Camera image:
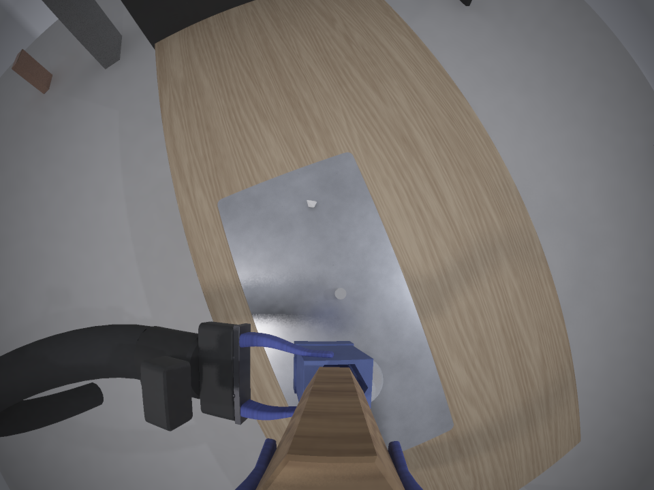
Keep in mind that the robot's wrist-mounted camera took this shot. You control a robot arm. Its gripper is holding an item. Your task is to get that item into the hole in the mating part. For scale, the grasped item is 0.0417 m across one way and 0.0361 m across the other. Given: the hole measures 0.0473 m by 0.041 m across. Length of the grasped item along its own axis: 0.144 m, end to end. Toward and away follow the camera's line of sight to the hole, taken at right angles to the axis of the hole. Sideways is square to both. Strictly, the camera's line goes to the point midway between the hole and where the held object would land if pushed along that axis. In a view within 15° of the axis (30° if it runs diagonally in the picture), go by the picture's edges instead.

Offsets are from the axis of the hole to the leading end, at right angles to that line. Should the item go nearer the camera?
No

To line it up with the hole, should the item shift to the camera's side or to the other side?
the other side

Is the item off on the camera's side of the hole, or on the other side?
the camera's side

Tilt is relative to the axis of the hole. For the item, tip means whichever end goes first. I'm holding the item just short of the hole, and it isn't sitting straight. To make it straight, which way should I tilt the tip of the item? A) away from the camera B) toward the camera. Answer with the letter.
B

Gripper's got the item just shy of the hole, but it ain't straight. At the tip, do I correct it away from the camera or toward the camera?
Toward

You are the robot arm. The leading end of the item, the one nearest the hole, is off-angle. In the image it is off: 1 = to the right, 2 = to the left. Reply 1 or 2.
1

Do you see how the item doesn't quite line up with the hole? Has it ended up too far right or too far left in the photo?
It's ended up too far left.

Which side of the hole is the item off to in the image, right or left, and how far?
Left, 3.6 mm

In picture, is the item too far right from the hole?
No
